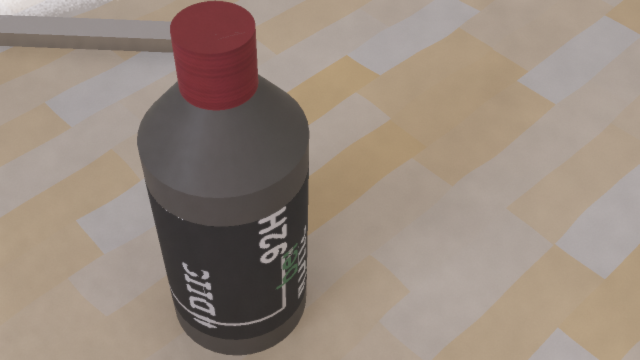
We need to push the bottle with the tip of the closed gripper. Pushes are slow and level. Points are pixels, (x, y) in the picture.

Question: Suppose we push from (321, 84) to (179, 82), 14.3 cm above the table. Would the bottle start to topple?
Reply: Yes
